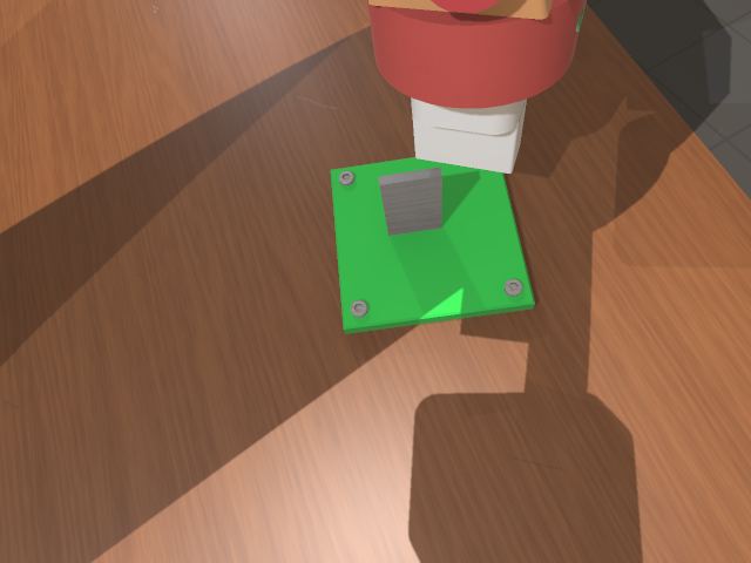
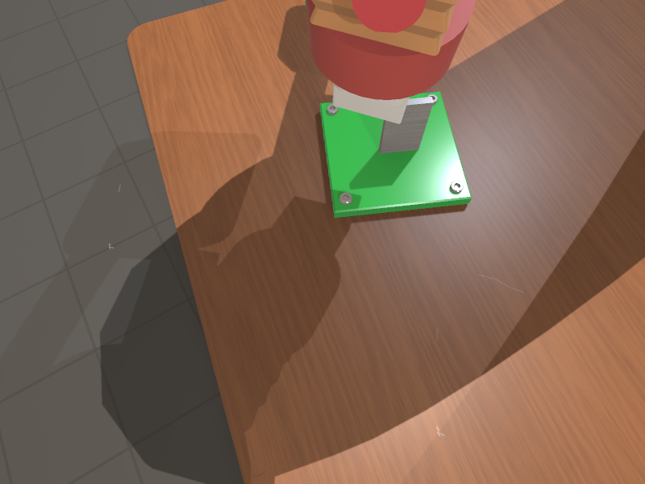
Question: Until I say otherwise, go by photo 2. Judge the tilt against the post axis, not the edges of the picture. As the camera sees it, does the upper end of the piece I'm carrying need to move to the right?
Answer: No
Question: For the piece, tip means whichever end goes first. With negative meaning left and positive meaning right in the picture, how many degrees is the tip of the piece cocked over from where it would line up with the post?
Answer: -2°
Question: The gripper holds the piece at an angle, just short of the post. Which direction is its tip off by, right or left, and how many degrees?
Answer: Left, 2 degrees
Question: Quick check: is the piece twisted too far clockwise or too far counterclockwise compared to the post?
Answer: clockwise
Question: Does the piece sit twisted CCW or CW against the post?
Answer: It sits twisted 24° CW.
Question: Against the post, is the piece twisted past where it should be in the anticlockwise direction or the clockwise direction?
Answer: clockwise
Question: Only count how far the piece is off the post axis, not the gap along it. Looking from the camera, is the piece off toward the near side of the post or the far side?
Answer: Near side
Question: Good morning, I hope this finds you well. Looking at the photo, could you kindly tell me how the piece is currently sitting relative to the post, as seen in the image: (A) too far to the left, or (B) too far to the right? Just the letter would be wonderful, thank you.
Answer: A
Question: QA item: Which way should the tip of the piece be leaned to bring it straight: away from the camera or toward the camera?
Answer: The tip should be leaned 9° toward the camera.
